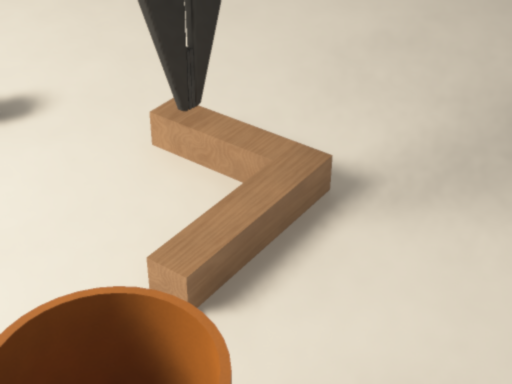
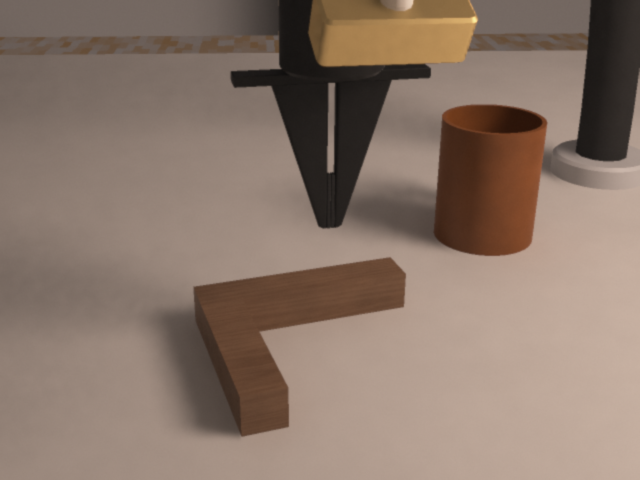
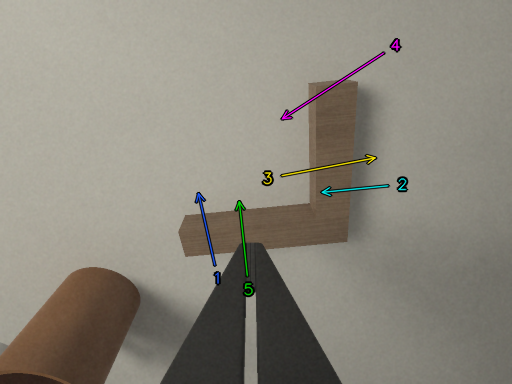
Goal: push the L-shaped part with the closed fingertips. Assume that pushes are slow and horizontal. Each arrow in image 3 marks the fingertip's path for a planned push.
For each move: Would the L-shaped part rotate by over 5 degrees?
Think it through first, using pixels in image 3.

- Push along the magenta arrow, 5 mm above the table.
Center of mass: (288, 199)
Path: (383, 53) to (282, 118)
Looking along the push, its line passes 57 mm right of the center of mass.
Pushing on the right turns it counterclockwise.
Answer: Yes
